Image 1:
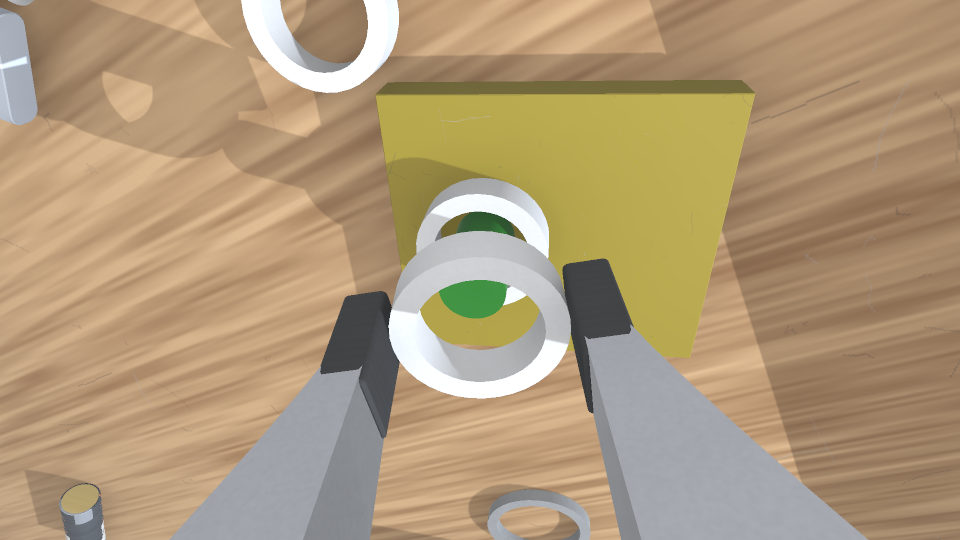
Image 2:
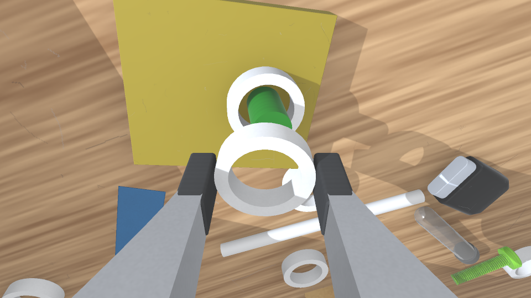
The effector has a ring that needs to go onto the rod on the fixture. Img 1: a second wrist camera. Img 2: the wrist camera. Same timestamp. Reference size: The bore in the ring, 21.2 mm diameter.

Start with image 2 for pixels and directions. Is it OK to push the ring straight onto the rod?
No. Tilt the ring's tail end 8° right, pivoting on its leading end. Move the ring 5 mm right and 4 mm to the near side. Then slide it straight on.
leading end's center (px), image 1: [479, 303]
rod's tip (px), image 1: [472, 292]
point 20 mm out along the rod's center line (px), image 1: [454, 363]
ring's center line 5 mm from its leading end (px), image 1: [479, 322]
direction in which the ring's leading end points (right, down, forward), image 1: [0.00, -0.55, 0.84]
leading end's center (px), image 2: [264, 163]
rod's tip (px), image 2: [272, 129]
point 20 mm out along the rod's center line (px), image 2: [283, 165]
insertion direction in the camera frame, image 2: [-0.14, -0.54, 0.83]
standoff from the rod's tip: 11 mm
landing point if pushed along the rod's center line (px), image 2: [260, 144]
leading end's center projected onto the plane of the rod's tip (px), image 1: [487, 268]
